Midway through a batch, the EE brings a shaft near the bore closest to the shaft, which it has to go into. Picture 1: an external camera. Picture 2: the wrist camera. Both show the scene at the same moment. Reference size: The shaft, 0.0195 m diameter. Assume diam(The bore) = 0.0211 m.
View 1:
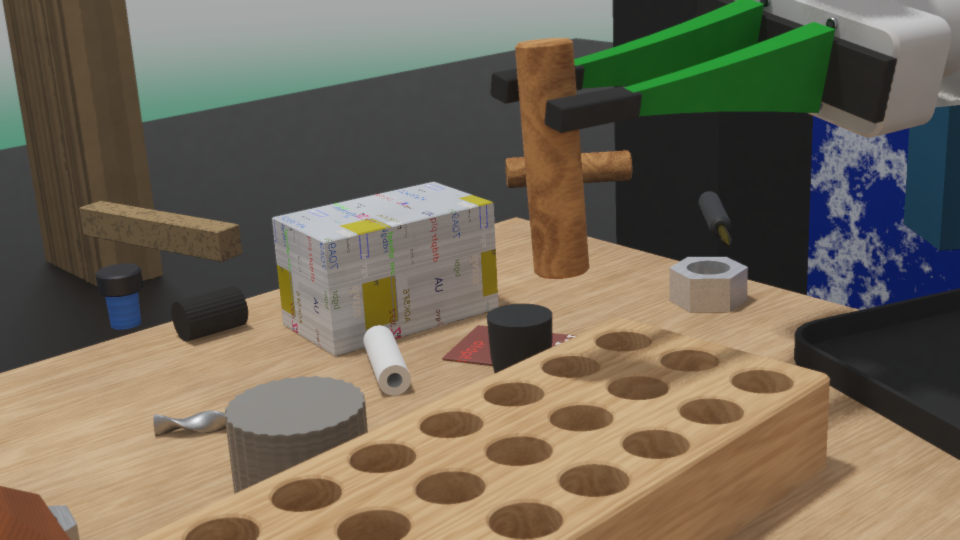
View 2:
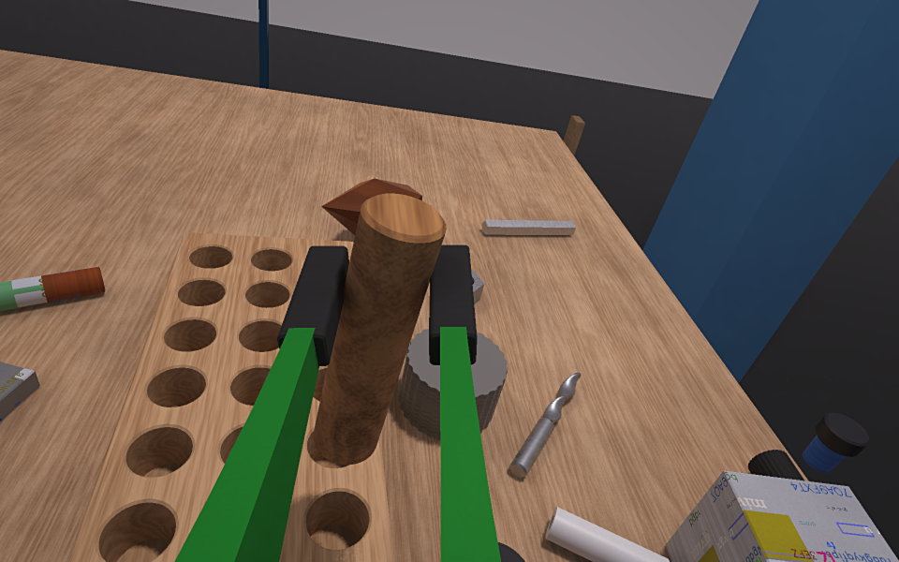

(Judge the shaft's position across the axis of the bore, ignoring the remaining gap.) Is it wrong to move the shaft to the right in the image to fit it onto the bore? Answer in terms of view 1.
No

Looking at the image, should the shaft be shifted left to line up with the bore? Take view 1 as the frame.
No

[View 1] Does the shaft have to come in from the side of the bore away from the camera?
No

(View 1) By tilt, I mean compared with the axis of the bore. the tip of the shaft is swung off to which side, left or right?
right

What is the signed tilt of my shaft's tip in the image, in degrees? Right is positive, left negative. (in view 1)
2.7°

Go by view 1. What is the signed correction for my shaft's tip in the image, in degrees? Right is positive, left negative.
-2.7°

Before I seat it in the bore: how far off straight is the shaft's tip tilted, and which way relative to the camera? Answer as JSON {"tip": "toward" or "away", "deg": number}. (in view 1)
{"tip": "toward", "deg": 4.3}
